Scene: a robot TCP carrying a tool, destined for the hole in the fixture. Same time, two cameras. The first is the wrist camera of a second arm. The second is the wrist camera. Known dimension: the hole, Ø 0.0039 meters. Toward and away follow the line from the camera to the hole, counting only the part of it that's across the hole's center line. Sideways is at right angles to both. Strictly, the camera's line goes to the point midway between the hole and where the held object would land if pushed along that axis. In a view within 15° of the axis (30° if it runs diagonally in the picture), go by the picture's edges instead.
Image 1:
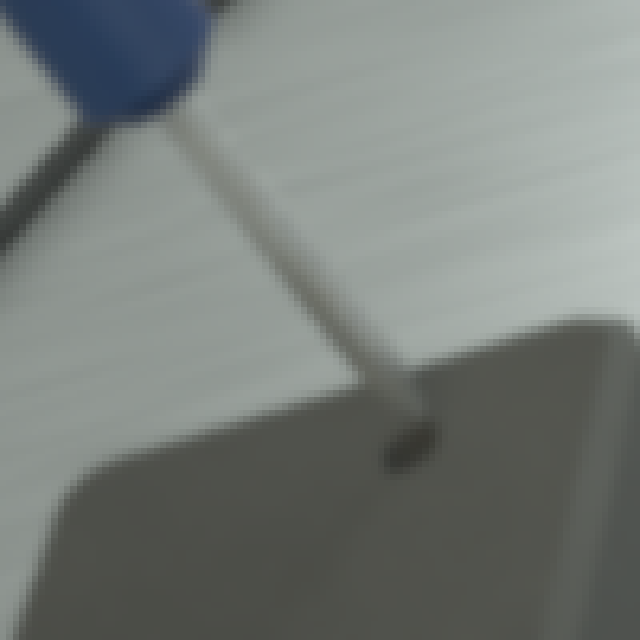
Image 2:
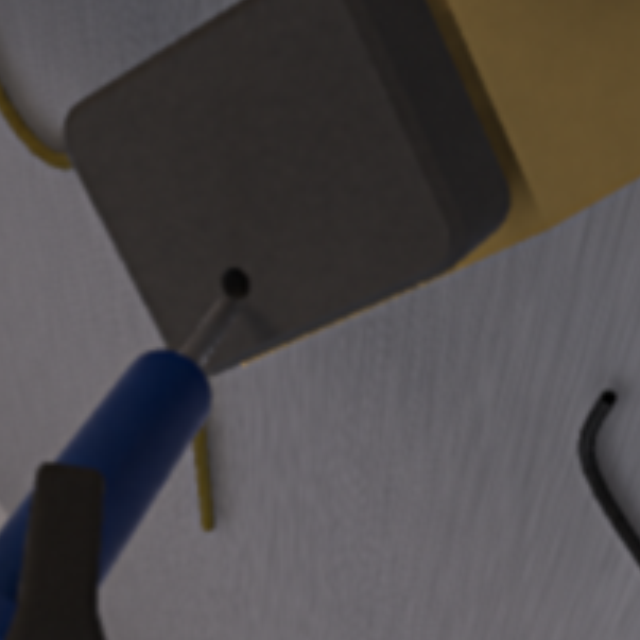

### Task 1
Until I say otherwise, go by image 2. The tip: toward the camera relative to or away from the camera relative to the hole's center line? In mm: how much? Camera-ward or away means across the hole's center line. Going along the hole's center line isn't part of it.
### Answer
away, 1.1 mm
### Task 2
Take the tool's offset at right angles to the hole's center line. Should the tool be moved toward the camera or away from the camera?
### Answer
toward the camera
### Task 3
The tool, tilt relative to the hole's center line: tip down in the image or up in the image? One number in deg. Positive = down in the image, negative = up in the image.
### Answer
-9.2
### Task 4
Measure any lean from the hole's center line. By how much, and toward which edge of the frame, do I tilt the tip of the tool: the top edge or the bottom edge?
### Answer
9.2° toward the bottom edge
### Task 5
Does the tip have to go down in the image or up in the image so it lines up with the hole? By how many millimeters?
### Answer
up, 1.3 mm
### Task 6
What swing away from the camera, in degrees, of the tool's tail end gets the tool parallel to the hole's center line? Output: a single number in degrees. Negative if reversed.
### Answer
7.0
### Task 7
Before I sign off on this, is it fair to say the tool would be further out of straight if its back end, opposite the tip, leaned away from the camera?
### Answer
No
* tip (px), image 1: (427, 425)
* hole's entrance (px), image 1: (410, 447)
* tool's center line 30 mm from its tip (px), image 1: (114, 28)
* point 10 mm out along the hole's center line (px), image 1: (321, 326)
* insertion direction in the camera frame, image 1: [0.55, 0.70, 0.44]
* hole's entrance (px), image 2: (235, 283)
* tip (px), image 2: (234, 298)
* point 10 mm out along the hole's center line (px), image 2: (196, 308)
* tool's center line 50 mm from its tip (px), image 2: (92, 498)
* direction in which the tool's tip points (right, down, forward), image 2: [0.24, -0.51, 0.83]
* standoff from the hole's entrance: 0.2 mm
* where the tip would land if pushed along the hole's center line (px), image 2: (234, 297)
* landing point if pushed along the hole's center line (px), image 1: (428, 427)
